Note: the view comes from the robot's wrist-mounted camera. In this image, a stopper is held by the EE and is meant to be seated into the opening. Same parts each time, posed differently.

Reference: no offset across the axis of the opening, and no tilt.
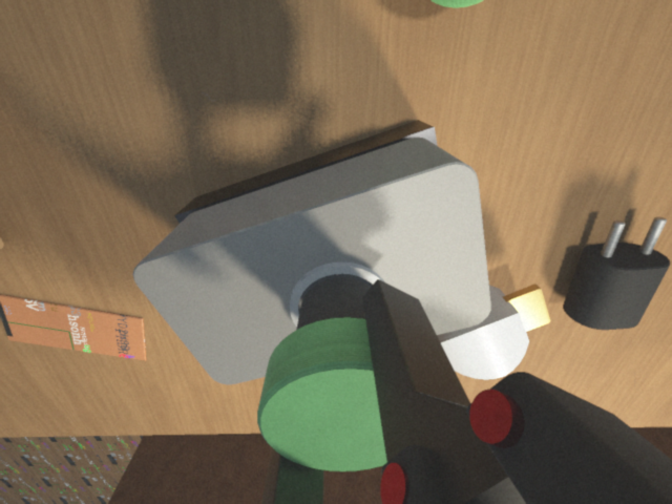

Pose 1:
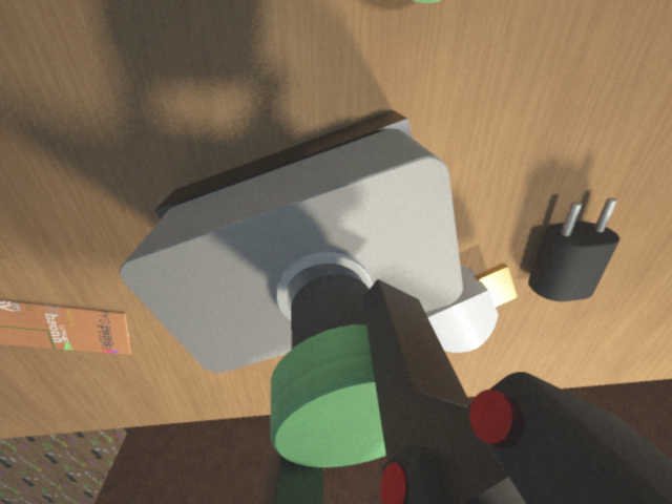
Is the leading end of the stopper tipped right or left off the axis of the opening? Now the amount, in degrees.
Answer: left, 4.3 degrees
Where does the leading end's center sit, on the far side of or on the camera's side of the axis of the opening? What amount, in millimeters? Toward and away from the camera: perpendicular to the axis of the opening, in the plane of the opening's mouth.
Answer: camera's side, 2.7 mm
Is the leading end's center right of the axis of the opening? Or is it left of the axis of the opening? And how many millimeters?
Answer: right, 1.7 mm
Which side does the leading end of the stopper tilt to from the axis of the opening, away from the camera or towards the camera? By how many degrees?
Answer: towards, 3.6 degrees
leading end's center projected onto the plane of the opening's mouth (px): [330, 289]
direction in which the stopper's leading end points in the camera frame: [-0.17, -0.58, 0.80]

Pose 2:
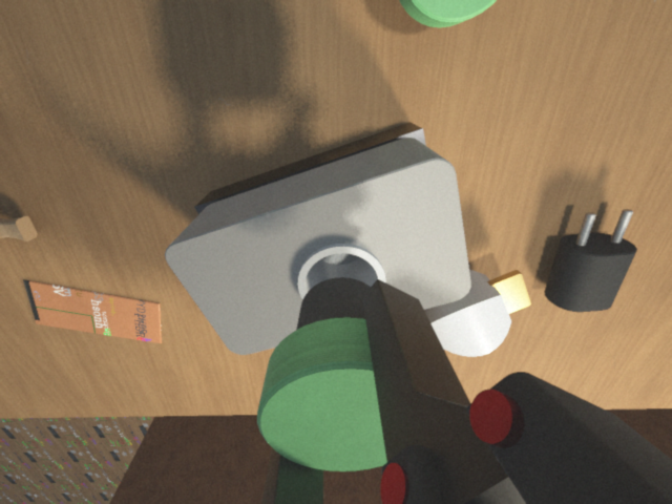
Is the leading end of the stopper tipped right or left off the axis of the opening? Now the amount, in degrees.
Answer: 0.0 degrees
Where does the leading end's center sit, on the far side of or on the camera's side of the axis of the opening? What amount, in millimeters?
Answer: camera's side, 2.9 mm
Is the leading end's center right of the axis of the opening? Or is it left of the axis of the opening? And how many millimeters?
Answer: left, 0.7 mm
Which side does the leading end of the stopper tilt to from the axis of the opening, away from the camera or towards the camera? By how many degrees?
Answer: 0.0 degrees
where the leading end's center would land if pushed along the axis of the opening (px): [339, 278]
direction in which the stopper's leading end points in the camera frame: [-0.02, -0.49, 0.87]

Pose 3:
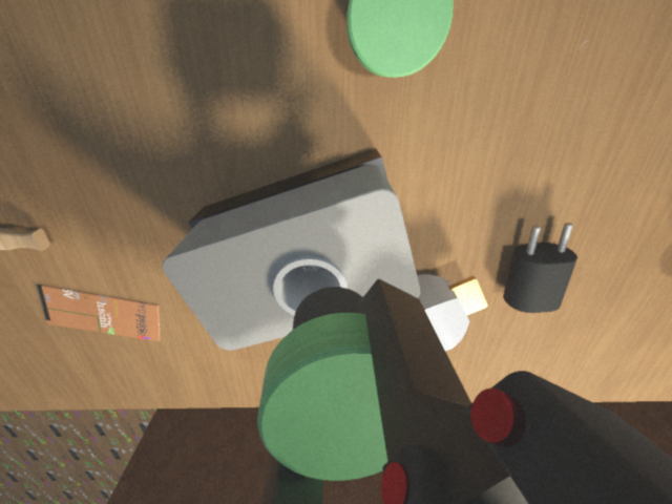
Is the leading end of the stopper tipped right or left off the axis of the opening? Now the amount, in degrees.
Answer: left, 4.2 degrees
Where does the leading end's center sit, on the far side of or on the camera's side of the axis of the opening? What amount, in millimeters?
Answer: camera's side, 14.5 mm
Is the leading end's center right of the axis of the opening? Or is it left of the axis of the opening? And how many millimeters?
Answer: right, 9.3 mm
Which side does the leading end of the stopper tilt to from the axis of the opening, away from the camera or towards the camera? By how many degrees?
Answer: away, 8.6 degrees
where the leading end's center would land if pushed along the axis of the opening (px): [332, 264]
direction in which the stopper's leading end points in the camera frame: [-0.10, -0.36, 0.93]

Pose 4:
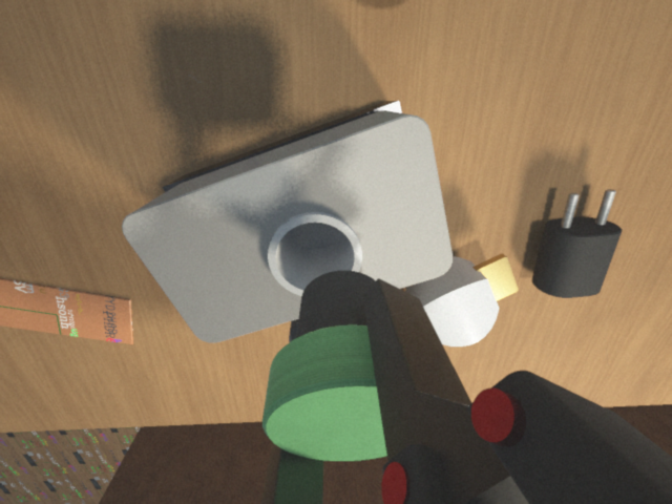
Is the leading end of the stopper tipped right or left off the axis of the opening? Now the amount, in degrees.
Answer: right, 0.9 degrees
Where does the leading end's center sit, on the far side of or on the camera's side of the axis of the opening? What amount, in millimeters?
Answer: far side, 6.7 mm
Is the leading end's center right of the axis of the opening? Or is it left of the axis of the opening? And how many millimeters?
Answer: right, 8.6 mm
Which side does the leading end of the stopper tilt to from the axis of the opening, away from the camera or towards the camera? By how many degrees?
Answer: towards, 11.3 degrees
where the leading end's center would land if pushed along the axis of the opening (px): [339, 274]
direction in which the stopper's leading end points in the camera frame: [-0.03, -0.61, 0.79]

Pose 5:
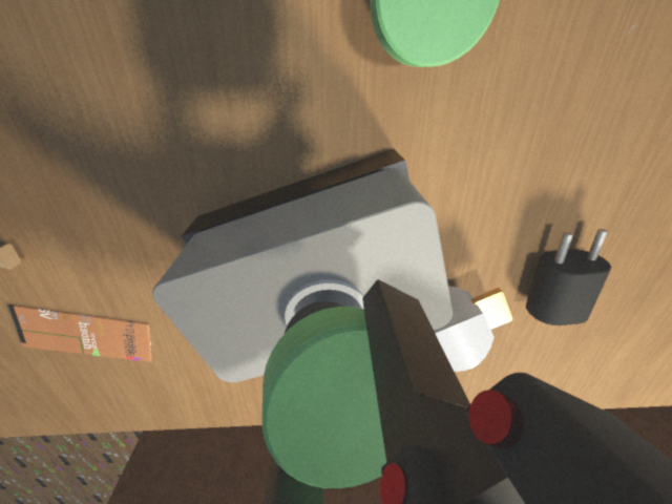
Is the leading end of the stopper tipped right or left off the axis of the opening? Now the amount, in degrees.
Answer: left, 10.1 degrees
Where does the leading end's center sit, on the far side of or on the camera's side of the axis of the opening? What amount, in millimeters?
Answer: camera's side, 5.6 mm
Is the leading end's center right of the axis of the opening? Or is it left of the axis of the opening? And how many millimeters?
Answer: left, 2.2 mm
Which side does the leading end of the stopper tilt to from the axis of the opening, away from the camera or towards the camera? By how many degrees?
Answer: away, 22.2 degrees
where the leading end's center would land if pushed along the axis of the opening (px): [322, 307]
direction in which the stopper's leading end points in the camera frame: [-0.22, -0.14, 0.97]
